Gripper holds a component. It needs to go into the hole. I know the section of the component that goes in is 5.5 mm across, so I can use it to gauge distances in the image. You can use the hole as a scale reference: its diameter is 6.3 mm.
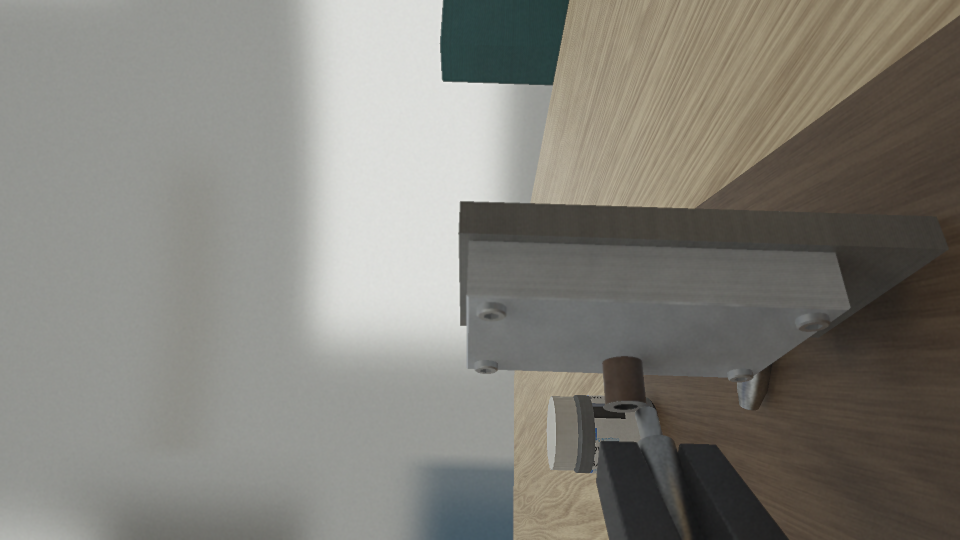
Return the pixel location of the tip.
[645, 410]

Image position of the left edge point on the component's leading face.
[637, 411]

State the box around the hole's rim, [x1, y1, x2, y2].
[613, 403, 638, 409]

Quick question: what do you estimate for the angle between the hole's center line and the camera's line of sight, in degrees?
76

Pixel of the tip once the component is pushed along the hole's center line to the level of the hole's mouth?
[644, 407]

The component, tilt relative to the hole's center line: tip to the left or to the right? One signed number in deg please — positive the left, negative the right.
7

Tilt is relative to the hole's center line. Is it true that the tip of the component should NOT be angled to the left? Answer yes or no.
yes

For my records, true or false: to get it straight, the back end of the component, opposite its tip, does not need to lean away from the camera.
False

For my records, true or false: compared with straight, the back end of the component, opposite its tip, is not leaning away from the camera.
True

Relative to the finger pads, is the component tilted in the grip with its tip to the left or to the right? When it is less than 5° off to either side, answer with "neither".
neither
